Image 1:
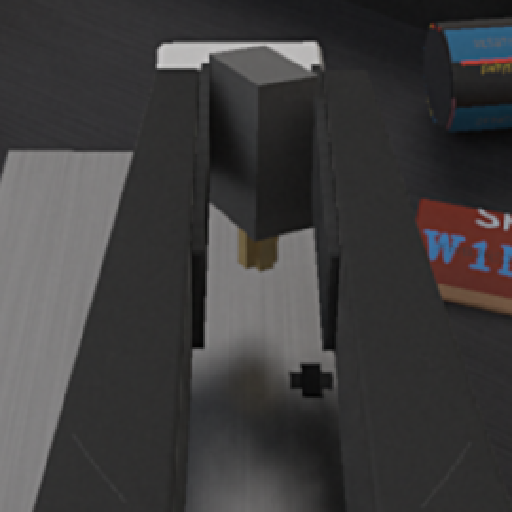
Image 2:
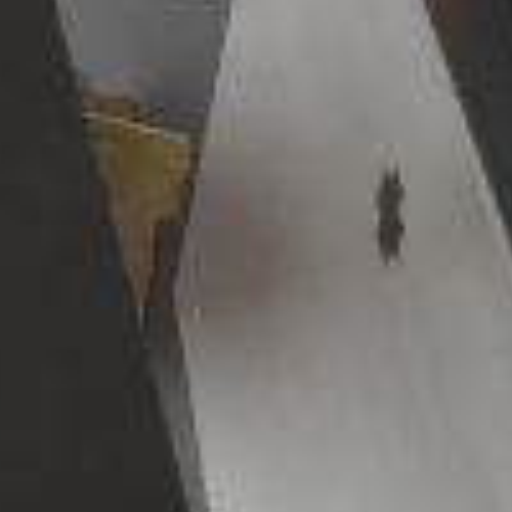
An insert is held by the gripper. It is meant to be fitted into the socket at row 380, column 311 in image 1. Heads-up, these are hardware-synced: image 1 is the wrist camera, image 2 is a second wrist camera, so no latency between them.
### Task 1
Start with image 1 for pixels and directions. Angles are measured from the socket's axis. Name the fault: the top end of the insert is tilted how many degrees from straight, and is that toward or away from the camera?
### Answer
15 degrees away from the camera
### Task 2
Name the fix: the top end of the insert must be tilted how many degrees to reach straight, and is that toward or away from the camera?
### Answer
15 degrees toward the camera
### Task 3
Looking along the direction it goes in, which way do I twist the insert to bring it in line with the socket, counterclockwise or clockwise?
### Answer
Twist it 29° clockwise.
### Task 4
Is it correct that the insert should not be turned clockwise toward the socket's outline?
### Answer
No
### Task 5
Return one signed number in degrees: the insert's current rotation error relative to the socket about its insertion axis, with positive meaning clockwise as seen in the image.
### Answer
-29
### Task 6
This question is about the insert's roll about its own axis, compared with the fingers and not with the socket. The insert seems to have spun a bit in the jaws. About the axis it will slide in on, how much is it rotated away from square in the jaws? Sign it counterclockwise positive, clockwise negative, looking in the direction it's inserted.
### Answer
29°
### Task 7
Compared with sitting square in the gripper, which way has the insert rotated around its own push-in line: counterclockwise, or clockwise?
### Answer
It has rotated counterclockwise, by 29 degrees.
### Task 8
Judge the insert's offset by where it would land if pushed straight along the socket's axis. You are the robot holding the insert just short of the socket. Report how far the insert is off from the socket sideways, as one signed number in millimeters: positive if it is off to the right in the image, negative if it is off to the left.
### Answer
-8 mm
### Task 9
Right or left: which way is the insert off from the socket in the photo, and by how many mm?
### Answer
Left, 8 mm
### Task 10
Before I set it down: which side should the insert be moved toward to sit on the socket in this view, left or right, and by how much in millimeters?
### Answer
Right, 8 millimeters
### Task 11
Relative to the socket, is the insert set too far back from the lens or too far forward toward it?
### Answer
Too far back from the lens, 11 mm.
